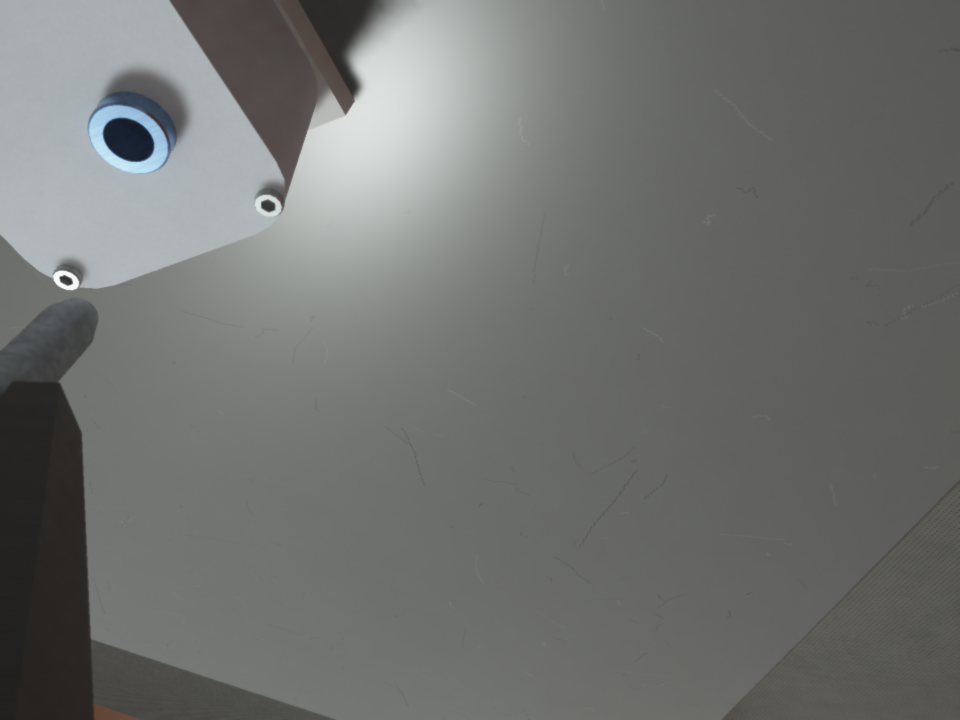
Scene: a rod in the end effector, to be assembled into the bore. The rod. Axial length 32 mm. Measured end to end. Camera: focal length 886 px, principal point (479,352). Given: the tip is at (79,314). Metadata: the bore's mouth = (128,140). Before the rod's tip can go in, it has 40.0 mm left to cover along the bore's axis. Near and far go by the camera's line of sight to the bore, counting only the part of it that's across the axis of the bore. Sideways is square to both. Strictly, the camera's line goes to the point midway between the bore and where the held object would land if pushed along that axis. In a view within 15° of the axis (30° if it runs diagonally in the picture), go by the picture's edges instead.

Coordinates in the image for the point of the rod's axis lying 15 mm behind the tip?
(31,364)

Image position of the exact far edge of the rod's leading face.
(71,327)

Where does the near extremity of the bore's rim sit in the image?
(138,122)

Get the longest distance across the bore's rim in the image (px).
55 px

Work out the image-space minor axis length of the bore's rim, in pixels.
40 px

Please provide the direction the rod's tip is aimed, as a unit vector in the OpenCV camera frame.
[0.00, -0.46, 0.89]

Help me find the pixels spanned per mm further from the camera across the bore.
4.7

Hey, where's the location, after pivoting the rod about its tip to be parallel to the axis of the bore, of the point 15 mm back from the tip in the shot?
(38,391)

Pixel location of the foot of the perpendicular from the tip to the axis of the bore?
(38,291)

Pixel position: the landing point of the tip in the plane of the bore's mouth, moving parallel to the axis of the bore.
(160,161)

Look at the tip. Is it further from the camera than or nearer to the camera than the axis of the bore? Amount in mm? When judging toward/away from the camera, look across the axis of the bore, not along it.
further, 0.6 mm

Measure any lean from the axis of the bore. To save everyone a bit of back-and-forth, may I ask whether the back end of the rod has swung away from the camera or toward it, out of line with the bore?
Toward

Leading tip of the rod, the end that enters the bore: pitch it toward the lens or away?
Toward the lens
